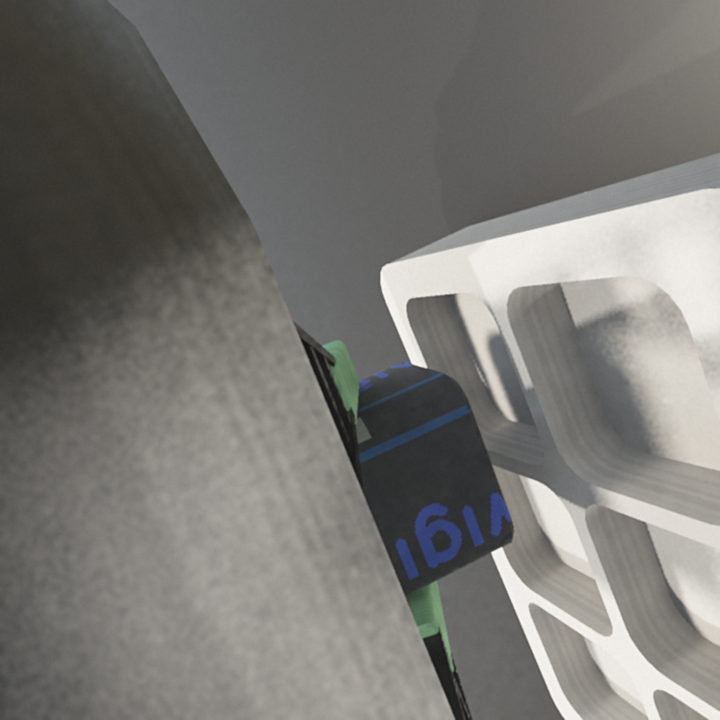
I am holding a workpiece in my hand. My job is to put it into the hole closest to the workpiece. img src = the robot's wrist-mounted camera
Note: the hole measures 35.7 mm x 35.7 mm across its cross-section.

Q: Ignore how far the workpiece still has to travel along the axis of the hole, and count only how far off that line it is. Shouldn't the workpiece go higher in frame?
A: Yes
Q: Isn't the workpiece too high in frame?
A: No
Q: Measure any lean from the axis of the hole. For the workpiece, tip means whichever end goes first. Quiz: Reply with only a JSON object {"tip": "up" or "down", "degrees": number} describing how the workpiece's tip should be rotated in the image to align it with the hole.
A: {"tip": "up", "degrees": 5}
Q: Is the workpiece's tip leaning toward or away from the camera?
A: It's leaning toward the camera.
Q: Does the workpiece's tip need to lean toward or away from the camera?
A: It needs to lean away from the camera.
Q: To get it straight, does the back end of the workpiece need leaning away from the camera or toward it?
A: Toward the camera
